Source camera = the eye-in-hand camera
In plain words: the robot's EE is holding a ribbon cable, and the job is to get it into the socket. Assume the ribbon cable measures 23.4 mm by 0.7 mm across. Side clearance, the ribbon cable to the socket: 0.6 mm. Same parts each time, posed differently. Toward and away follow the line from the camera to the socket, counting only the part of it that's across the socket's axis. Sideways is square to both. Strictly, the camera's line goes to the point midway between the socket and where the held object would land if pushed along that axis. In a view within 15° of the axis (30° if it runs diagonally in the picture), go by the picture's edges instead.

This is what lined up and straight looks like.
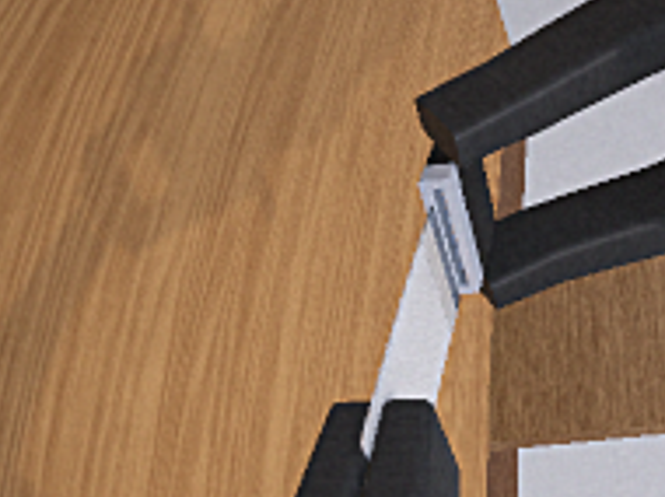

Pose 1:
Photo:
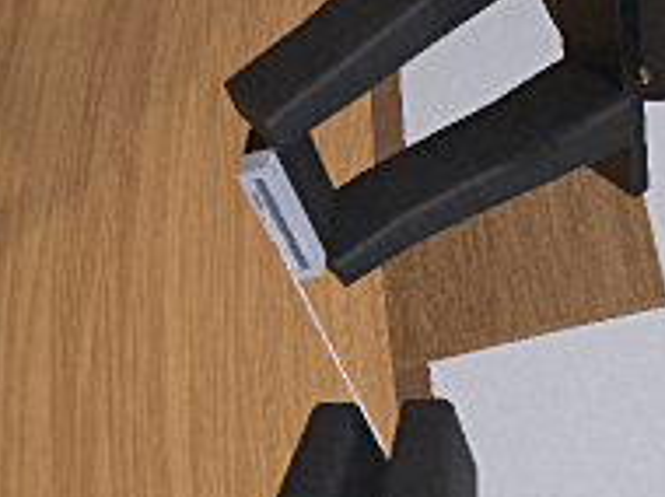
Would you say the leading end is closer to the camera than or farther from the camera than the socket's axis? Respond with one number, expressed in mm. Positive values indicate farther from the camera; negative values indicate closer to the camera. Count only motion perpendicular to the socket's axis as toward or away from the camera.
-4
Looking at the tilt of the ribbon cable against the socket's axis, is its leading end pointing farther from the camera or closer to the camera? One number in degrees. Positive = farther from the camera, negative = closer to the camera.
-8
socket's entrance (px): (282, 227)
